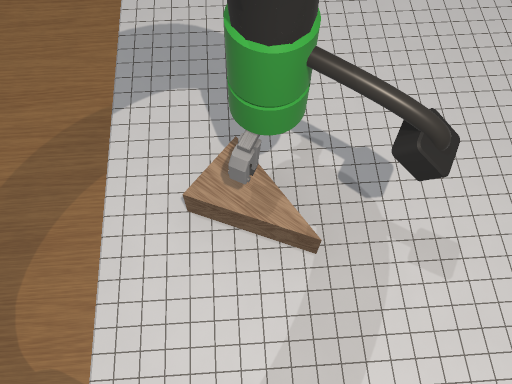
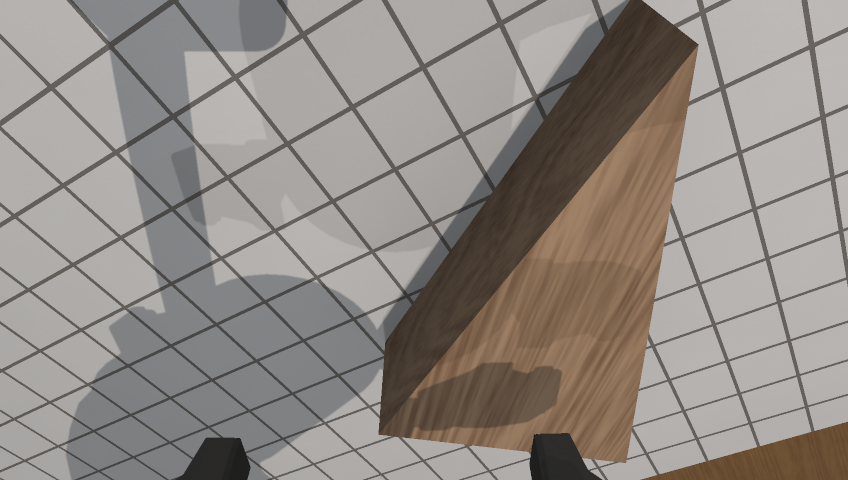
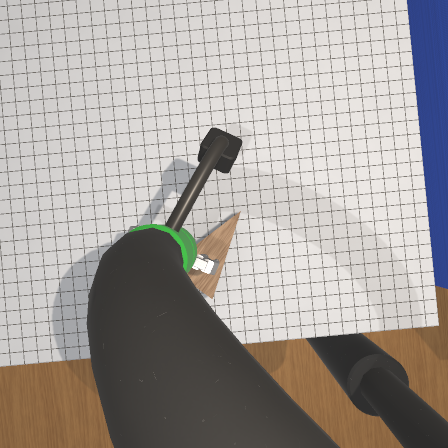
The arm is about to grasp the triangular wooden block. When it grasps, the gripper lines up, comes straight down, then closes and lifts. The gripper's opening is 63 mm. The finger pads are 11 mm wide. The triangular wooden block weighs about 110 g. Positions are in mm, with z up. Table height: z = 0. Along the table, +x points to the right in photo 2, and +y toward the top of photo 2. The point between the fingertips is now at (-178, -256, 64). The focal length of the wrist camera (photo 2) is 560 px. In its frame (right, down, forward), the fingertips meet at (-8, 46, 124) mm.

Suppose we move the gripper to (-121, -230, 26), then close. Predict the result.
A finger hits the triangular wooden block on the way in.

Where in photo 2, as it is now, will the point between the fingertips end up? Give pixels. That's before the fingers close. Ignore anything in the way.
(621, 251)

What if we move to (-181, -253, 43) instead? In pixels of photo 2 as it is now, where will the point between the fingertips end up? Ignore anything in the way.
(379, 367)

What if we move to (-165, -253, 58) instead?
(445, 420)
